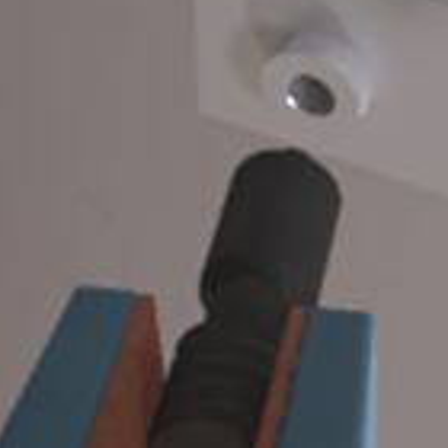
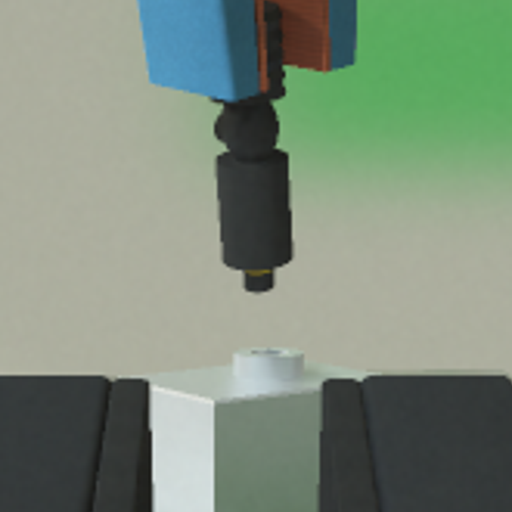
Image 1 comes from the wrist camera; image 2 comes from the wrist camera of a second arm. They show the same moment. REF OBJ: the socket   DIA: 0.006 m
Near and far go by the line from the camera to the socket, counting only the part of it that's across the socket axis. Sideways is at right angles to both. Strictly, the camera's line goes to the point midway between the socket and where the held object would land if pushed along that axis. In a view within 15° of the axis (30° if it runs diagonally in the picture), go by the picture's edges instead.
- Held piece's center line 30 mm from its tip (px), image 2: [248, 115]

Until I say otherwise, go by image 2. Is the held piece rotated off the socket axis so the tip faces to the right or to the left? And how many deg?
Right, 3°
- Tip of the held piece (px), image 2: [259, 287]
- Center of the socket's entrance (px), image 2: [268, 352]

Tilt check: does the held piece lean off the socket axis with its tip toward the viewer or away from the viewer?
Away

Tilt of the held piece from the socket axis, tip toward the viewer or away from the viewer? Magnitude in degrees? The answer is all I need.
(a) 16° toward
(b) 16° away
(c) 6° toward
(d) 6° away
b
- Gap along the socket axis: 11.7 mm

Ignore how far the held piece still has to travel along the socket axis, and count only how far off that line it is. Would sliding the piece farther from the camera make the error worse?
No

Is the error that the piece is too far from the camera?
No
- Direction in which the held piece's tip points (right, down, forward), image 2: [0.06, 0.88, 0.48]
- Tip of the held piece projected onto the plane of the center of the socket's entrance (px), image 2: [259, 354]
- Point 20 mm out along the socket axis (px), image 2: [268, 237]
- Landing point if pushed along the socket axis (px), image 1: [331, 98]
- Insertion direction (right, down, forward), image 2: [0.00, 0.97, 0.22]
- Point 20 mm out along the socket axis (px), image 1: [242, 215]
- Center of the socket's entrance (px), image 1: [310, 96]
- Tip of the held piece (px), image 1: [293, 167]
